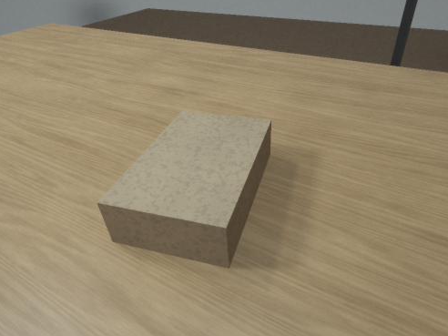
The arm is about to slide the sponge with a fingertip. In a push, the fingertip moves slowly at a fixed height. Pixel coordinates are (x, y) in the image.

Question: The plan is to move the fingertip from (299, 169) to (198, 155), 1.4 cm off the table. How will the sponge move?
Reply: It slides, and turns counterclockwise by about 40° (seen from above).

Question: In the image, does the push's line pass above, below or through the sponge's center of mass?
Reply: Above it

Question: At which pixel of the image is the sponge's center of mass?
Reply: (200, 174)

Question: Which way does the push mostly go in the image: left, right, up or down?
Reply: left
